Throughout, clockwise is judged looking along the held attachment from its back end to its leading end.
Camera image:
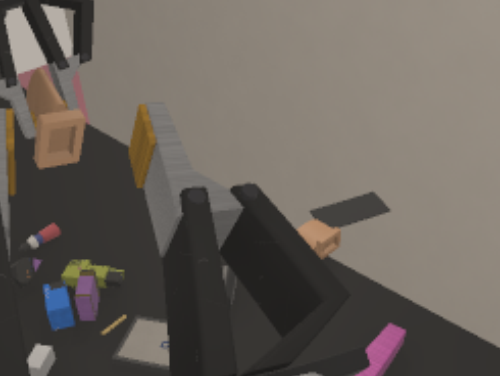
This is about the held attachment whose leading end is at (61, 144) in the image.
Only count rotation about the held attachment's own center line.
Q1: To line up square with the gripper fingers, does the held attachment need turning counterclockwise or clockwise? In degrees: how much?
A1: Clockwise, 13°
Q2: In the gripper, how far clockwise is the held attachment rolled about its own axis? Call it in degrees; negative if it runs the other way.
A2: -13
